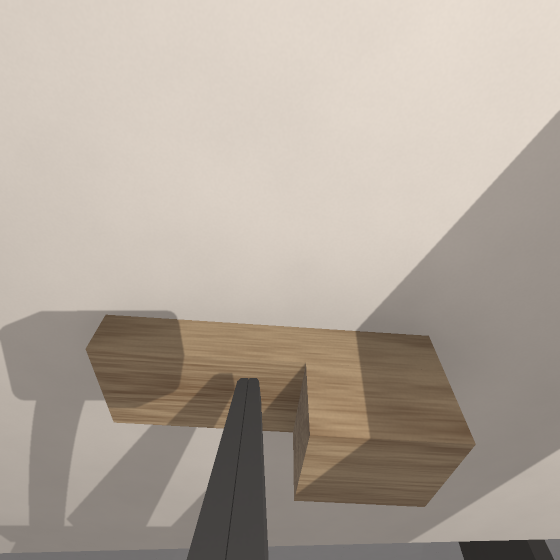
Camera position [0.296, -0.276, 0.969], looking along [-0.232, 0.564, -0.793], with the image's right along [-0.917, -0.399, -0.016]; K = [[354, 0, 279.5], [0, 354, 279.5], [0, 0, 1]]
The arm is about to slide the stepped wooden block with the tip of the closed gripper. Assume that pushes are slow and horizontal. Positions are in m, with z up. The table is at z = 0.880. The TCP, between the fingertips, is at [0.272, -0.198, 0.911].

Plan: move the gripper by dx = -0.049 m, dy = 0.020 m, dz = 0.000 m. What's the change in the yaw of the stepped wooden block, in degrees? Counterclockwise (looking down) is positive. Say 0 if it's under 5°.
-18

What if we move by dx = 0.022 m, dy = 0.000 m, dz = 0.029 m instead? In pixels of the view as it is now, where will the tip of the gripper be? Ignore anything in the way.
[128, 485]

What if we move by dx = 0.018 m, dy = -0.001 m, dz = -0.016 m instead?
[198, 322]

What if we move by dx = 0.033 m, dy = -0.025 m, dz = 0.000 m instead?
[145, 278]

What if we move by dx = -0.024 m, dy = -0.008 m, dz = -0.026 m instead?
[331, 324]

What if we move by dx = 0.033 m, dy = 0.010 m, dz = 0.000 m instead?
[120, 374]
